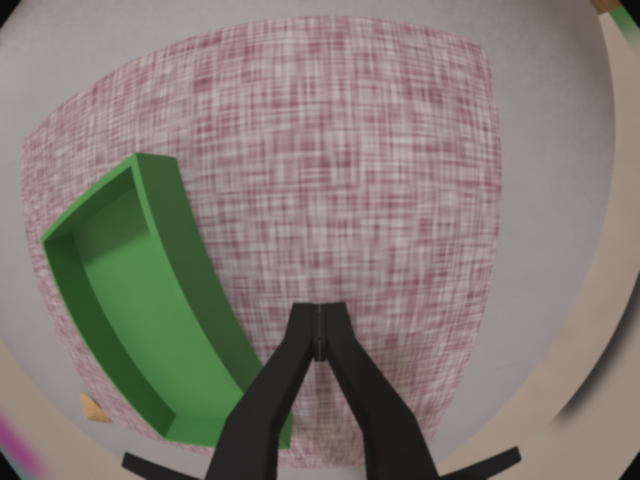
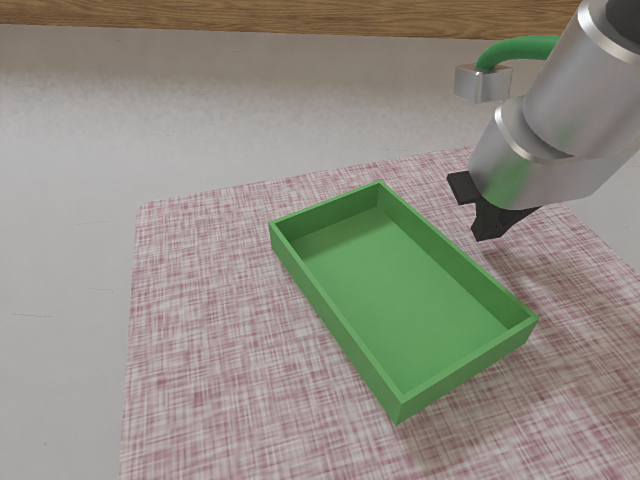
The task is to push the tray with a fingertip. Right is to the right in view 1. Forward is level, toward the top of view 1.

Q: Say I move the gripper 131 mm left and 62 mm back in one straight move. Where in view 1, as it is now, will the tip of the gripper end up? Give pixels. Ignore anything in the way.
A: (136, 370)

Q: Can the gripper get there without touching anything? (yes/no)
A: no

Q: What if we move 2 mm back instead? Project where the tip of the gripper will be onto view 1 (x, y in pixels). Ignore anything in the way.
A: (319, 317)
